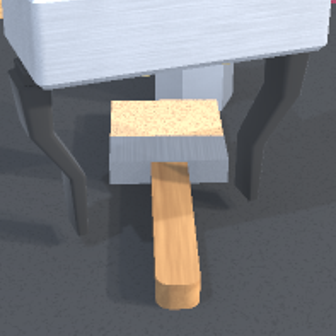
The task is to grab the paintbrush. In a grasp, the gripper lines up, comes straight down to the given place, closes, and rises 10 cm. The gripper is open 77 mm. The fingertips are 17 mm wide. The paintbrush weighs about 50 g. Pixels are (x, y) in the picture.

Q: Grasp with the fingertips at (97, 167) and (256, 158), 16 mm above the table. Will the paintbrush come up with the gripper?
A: No.
